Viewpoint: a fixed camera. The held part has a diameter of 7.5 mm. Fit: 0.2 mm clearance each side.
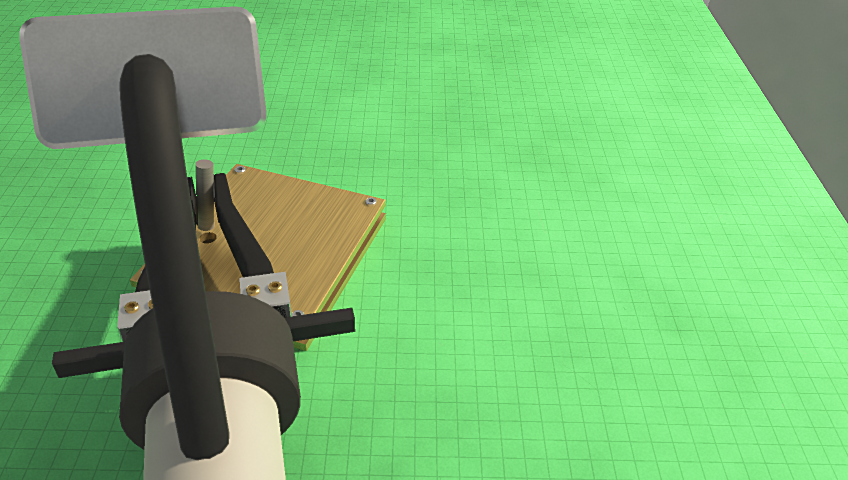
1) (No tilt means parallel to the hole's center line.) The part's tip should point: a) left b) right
b
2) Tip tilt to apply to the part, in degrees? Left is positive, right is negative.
-8°
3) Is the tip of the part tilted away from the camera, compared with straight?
No
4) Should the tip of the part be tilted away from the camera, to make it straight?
Yes
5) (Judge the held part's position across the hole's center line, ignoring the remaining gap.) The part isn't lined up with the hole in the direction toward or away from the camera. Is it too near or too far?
Too far
